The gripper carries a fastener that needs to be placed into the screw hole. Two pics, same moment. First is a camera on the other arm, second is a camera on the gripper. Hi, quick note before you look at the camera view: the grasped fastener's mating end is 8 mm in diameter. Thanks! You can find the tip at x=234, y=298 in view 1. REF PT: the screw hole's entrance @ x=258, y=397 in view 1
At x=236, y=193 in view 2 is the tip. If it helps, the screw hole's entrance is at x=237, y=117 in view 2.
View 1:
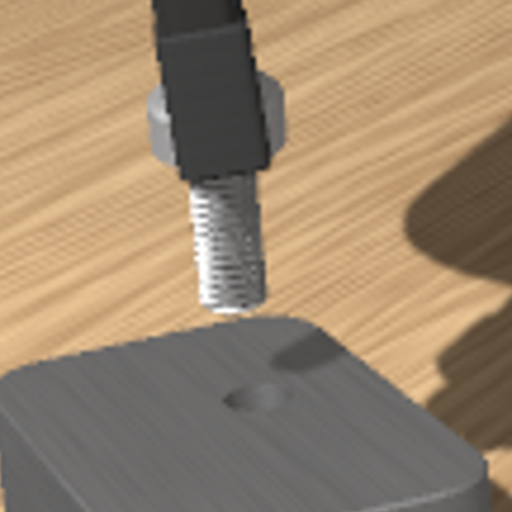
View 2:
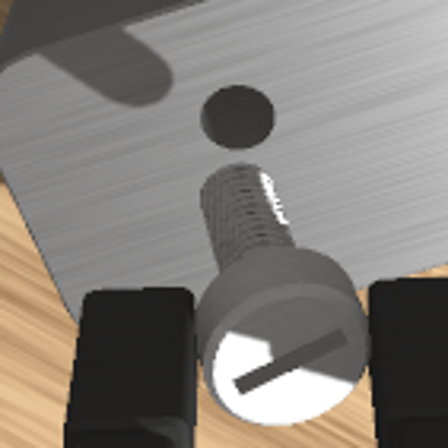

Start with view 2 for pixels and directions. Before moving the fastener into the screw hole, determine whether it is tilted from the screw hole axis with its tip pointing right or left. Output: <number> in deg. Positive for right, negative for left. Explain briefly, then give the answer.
Tip at x=236, y=193
20 mm back along its center line: x=275, y=314
If it were straight, that would be at x=235, y=319
The difference has a component of 40.4 px right
At about 11.02 px/mm, that's 40.4 / 11.02 = 3.7 mm
Its tail end leans asin(3.7 / 20) = 11° that way, so its tip points left
=> -11

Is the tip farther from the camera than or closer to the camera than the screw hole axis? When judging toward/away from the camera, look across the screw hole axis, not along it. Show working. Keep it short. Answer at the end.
View 2: tip at x=236, y=193, screw hole at x=237, y=117
View 1: tip at x=234, y=298, screw hole at x=258, y=397
Let g be the gap along the axis, d the offset away from view 2's camera, and s the offset to the right in view 2
s ≈ -0.1 mm
In view 2 it looks 7.8 mm out along the axis: 0.52 g + 0.86 d = 7.8
In view 1 it looks 11.5 mm out along the axis: 0.93 g + 0.01 d - 0.36 s = 11.5
Solving: g = 12.3 mm, d = 1.6 mm
=> Farther
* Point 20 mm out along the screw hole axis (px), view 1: x=242, y=234
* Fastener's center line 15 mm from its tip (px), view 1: x=223, y=183
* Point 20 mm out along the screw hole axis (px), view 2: x=236, y=223
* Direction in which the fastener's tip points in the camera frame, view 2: [-0.22, -0.35, 0.91]
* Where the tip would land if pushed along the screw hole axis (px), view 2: x=236, y=130
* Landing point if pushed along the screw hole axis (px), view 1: x=244, y=398

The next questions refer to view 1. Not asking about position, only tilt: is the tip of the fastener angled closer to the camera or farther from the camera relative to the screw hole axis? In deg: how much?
Farther, 11 degrees
